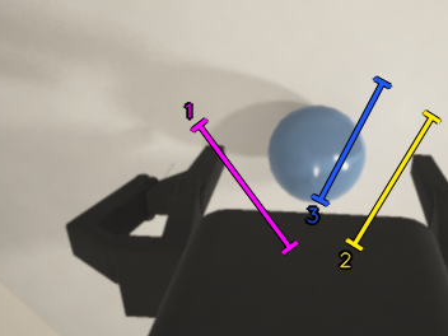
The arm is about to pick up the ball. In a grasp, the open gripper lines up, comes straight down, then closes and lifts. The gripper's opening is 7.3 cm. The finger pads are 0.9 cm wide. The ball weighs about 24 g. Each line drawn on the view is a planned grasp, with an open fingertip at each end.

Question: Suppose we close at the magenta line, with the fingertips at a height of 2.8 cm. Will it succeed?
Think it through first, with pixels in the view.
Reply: Open fingertips: (199, 125) and (289, 247)
Way in: clear.
Between the pads: nothing. They close 0.9 cm to the side of it.
Answer: No.
